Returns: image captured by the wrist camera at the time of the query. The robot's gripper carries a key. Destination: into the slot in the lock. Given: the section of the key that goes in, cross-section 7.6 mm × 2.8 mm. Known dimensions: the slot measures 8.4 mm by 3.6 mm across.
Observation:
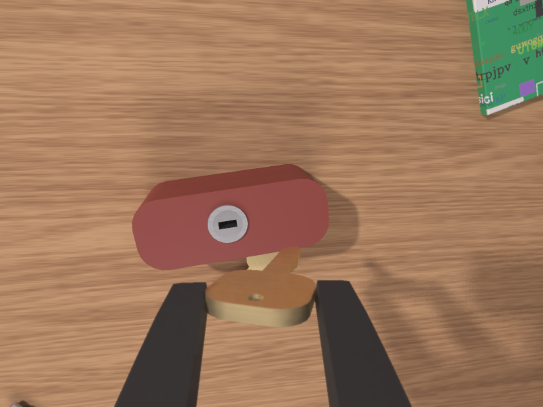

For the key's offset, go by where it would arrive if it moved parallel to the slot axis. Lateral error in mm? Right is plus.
23.4 mm
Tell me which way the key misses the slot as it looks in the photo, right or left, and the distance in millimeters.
Right, 23.4 millimeters
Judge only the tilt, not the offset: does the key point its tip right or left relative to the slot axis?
Right
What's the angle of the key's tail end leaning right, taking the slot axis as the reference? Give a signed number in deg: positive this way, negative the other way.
-18
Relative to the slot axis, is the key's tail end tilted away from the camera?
No
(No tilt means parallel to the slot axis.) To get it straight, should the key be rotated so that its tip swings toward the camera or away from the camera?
Toward the camera
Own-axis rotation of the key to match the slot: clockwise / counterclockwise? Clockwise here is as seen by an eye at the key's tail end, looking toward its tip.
Counterclockwise
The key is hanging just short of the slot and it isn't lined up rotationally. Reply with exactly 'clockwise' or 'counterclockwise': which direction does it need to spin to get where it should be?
counterclockwise
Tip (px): (295, 250)
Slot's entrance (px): (227, 224)
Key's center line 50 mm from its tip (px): (257, 300)
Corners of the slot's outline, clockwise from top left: (217, 222), (236, 219), (237, 226), (219, 229)
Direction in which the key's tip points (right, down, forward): [0.24, -0.10, 0.97]
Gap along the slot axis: 36.0 mm
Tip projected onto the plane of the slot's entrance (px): (279, 217)
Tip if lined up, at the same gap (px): (230, 259)
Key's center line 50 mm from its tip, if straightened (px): (340, 341)
